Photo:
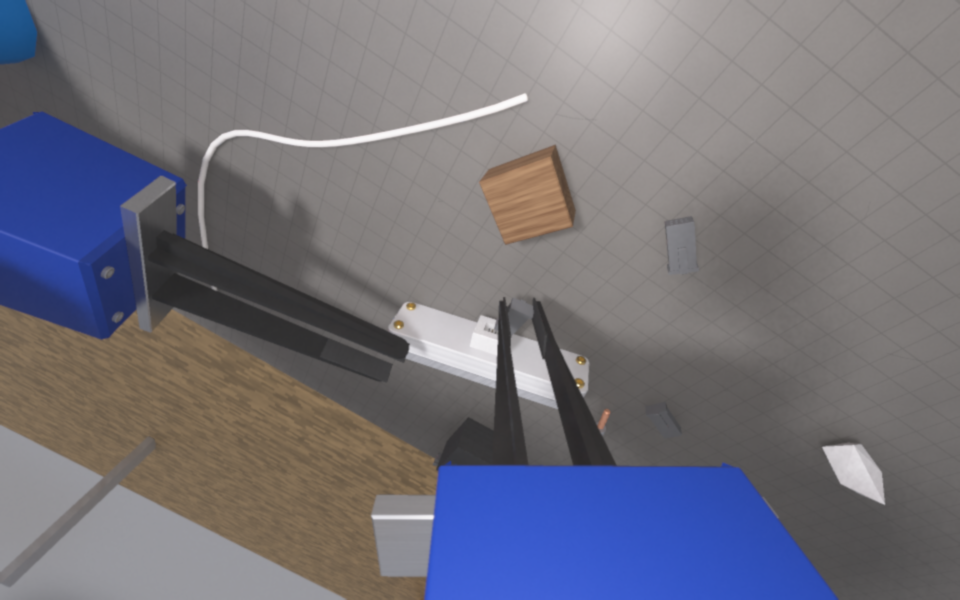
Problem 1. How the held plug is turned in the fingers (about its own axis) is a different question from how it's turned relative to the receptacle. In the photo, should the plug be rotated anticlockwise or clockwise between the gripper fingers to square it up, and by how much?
It should be rotated 14° anticlockwise between the fingers.
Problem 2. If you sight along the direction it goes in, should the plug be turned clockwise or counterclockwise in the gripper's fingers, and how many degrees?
Counterclockwise, 14 degrees
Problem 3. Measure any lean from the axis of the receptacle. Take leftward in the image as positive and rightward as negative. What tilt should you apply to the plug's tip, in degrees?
-15°
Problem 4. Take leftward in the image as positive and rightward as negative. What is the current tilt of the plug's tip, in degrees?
15°
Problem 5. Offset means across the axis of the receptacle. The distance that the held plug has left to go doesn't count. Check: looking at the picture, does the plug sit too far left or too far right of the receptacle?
Too far right
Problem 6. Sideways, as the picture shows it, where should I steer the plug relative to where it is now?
Further left
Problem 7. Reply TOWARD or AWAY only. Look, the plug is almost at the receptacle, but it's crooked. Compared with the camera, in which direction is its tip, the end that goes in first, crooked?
AWAY
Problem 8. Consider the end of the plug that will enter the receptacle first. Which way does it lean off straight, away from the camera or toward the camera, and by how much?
Away from the camera, 16°
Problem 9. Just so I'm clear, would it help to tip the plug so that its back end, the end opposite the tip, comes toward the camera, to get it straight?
No
